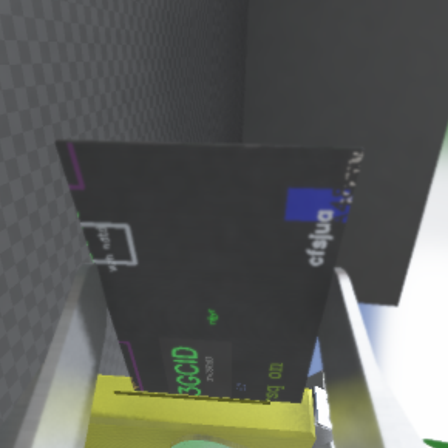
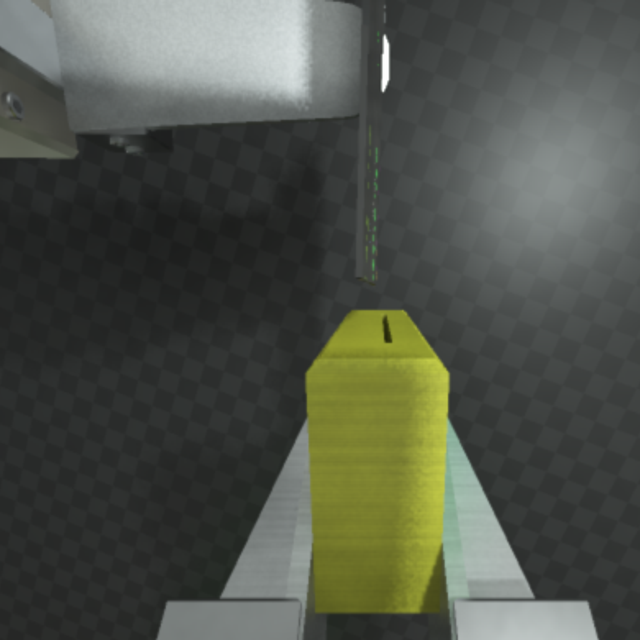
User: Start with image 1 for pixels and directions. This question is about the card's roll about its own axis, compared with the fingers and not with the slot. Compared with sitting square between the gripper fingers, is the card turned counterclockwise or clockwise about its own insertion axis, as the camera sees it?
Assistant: Clockwise

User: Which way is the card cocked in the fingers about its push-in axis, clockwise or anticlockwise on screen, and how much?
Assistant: clockwise, 5°

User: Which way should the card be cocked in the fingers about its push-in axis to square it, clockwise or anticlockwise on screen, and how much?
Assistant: anticlockwise, 5°

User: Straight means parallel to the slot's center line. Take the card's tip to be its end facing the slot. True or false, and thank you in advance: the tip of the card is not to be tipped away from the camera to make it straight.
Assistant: False

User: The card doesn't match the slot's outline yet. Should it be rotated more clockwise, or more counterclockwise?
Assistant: It should be rotated more counterclockwise.

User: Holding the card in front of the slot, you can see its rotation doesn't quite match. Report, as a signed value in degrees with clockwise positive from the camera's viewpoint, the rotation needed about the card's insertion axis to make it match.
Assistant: -2 degrees

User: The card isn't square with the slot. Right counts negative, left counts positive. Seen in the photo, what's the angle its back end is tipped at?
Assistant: 2°

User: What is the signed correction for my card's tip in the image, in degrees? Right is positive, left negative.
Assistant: -2°

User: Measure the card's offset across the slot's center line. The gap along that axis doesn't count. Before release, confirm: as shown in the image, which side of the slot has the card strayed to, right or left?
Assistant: Right

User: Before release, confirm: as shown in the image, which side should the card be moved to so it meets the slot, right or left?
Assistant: Left

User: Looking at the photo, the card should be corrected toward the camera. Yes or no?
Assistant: No
